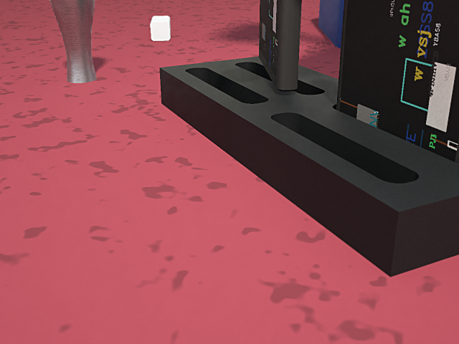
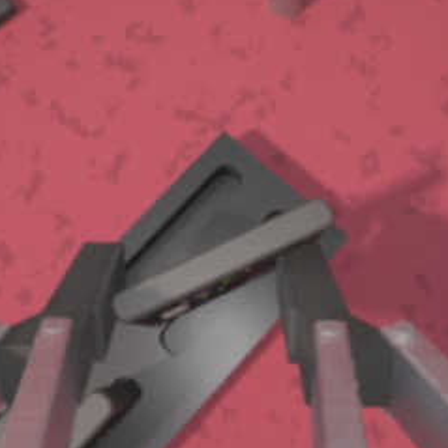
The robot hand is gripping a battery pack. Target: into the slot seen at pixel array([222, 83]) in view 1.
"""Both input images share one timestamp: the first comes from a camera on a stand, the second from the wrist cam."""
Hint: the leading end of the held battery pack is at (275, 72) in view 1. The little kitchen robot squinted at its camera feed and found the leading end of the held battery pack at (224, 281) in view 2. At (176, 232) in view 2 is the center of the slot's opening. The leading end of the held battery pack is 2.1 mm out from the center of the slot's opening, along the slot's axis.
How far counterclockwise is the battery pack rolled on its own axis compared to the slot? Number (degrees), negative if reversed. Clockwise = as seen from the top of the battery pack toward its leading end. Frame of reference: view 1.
-21.7

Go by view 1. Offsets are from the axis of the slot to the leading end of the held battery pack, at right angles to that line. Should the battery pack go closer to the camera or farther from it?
Closer

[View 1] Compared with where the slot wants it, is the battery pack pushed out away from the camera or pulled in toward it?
Pushed out

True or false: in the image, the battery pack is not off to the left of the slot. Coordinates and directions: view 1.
True

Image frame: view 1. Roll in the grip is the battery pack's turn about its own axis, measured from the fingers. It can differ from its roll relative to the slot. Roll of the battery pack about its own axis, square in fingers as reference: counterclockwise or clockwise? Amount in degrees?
Counterclockwise, 26.0°

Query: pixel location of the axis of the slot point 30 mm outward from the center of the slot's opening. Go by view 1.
(221, 9)

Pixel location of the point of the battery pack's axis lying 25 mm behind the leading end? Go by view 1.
(277, 13)

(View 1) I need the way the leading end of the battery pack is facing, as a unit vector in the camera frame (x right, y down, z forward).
[0.00, 0.91, 0.41]

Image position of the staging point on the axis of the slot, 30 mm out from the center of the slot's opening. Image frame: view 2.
(168, 215)

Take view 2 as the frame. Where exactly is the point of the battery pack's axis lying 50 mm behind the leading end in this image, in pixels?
(223, 264)

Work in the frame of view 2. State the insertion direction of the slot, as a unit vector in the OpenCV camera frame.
[0.04, 0.26, 0.96]

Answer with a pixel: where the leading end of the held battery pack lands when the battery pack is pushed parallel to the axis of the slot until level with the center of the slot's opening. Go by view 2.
(225, 282)

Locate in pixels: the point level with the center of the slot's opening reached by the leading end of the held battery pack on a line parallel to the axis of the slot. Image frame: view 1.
(275, 77)
